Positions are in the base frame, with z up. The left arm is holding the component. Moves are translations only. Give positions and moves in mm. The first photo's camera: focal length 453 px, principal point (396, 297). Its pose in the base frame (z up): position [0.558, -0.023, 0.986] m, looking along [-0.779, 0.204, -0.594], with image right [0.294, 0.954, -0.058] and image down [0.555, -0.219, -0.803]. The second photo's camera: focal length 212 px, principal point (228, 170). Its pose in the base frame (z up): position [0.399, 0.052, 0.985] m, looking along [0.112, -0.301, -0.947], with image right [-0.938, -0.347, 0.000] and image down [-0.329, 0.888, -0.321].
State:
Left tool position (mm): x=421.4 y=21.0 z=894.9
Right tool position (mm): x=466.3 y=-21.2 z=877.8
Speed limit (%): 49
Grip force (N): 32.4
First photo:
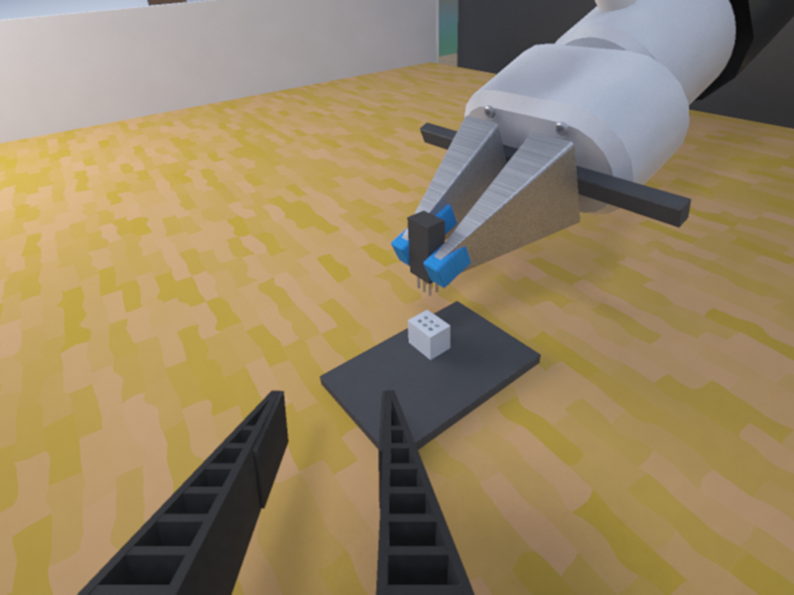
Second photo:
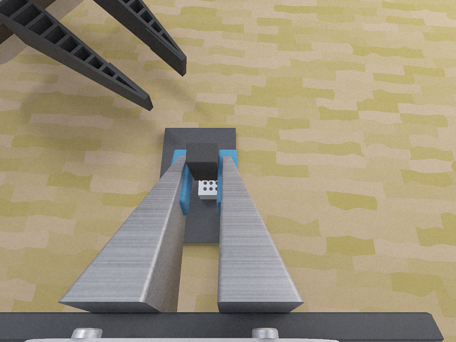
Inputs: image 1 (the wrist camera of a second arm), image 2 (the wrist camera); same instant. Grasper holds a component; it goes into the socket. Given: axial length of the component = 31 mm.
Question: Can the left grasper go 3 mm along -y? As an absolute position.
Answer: x=421.4 y=18.0 z=894.9
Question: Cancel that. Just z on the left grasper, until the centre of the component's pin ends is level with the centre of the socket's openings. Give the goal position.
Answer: x=421.4 y=21.0 z=877.5
